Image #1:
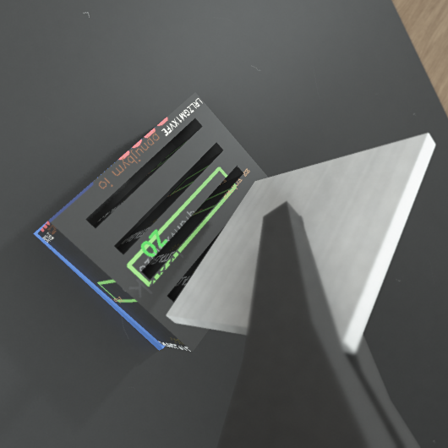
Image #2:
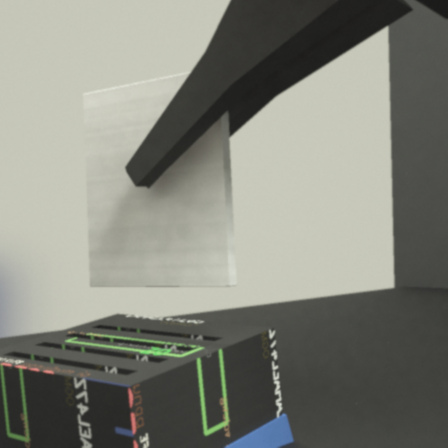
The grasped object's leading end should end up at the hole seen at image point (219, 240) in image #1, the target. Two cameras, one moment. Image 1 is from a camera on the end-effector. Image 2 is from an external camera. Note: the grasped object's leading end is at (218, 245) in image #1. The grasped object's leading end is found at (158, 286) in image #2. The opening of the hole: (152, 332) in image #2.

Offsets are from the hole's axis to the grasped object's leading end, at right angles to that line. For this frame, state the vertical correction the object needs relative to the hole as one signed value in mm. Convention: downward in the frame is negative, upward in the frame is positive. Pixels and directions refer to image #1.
+1.4 mm
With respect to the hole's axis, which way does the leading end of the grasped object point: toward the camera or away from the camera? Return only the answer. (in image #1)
Toward
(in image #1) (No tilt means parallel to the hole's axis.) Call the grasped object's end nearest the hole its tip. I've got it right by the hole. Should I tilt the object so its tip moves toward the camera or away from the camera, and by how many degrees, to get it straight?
Tip away from the camera, 5°
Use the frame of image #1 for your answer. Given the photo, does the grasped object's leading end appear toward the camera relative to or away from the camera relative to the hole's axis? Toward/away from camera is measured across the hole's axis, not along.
Toward
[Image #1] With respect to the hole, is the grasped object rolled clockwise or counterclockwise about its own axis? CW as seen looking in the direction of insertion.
Counterclockwise
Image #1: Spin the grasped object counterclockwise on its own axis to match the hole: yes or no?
No
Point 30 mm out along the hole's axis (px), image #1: (268, 228)
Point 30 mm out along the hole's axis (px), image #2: (143, 235)
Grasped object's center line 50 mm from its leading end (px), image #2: (152, 119)
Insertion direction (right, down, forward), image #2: [0.10, 0.99, 0.03]
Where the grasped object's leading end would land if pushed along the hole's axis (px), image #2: (164, 337)
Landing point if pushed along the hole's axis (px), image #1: (196, 250)
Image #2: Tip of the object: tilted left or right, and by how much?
Left by 3°
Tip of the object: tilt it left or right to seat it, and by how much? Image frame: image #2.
Right by 3°
